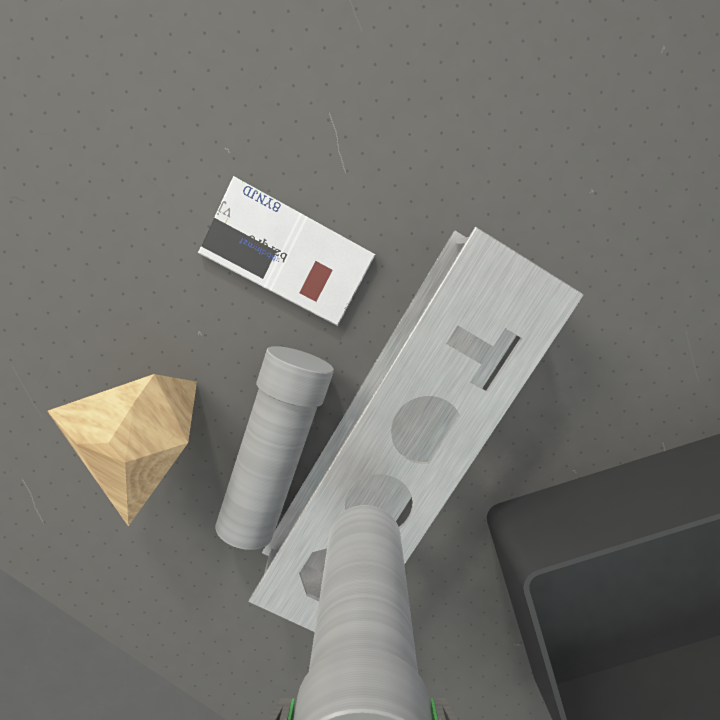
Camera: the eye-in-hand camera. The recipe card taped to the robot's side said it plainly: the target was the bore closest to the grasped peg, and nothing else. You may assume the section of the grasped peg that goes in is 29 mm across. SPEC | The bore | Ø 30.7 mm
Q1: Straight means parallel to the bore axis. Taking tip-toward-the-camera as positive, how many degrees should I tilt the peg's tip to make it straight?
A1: 3 degrees

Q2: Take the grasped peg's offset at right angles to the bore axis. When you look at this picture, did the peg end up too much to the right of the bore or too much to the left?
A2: left

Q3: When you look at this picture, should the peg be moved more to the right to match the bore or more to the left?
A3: right

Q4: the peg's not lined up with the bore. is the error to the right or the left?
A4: to the left

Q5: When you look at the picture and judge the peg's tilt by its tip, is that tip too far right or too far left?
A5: The tip is too far right.

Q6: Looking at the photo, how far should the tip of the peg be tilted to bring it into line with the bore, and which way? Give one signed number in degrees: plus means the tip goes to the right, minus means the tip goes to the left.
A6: -2°
